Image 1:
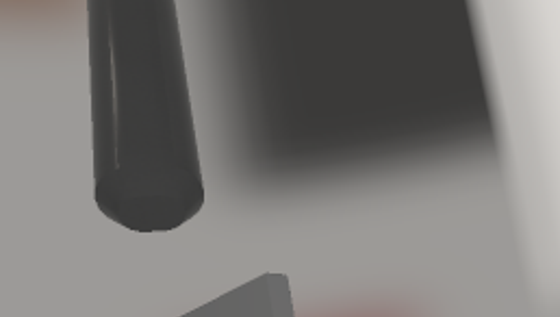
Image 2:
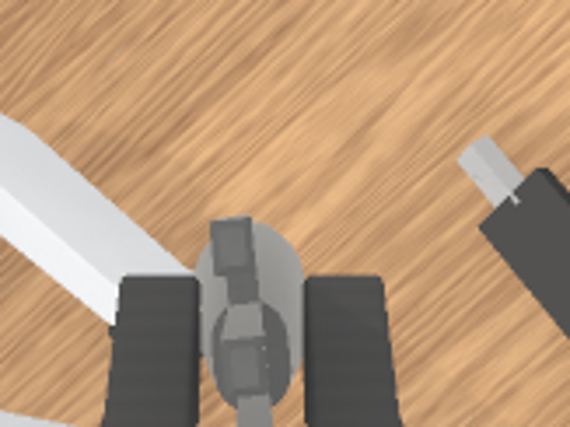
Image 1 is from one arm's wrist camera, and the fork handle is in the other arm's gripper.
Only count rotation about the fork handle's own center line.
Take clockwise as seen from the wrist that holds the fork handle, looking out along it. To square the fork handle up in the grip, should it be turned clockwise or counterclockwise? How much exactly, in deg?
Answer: Clockwise, 6.3°
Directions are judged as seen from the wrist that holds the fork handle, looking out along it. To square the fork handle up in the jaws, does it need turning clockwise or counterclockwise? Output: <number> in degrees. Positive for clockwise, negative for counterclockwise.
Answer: 6.3
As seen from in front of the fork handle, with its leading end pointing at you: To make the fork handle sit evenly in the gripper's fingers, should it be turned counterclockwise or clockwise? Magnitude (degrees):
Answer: Counterclockwise, 6.3°
